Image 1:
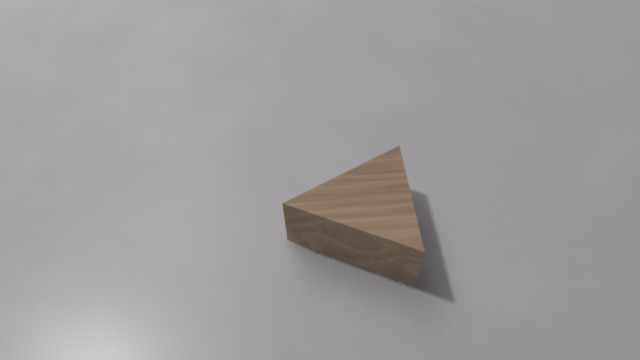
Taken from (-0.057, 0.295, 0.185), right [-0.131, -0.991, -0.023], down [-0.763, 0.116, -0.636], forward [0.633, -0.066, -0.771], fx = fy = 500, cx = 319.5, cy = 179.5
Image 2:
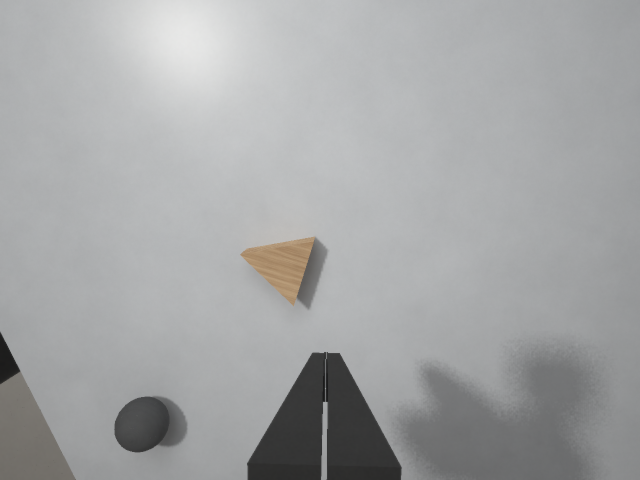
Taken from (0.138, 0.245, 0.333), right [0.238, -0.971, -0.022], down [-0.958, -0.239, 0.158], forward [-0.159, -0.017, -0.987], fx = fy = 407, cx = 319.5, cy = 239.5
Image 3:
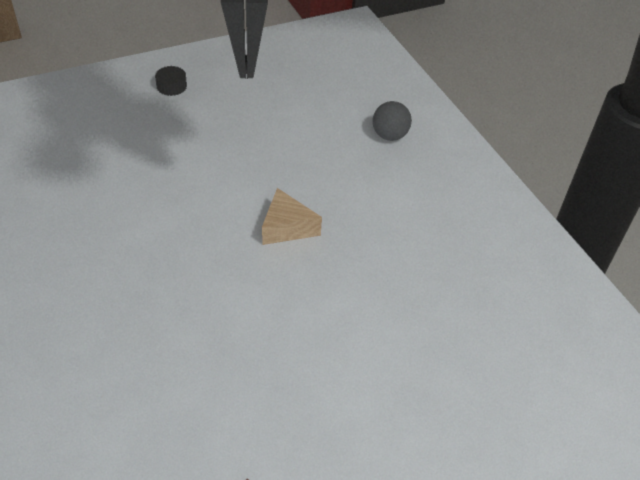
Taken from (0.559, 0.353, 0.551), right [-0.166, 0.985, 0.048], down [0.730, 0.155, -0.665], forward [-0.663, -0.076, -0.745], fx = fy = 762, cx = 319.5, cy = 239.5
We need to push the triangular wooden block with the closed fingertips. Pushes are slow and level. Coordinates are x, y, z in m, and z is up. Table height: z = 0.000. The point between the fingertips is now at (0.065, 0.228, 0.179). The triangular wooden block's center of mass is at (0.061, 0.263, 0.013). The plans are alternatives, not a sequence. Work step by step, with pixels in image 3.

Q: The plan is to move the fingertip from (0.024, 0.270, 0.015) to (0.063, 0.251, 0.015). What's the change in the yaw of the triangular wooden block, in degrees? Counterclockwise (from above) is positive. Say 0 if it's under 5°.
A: Center of mass: (286, 219)
Path: (300, 193) to (274, 217)
Looking along the push, its line passes 0.010 m right of the center of mass.
Pushing on the right turns it counterclockwise.
Answer: 52

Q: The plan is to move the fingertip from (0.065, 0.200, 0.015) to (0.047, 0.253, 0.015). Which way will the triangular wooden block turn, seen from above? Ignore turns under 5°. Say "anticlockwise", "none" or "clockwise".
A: Center of mass: (286, 219)
Path: (222, 211) to (279, 206)
Looking along the push, its line passes 0.017 m left of the center of mass.
Pushing on the left turns it clockwise.
Answer: clockwise
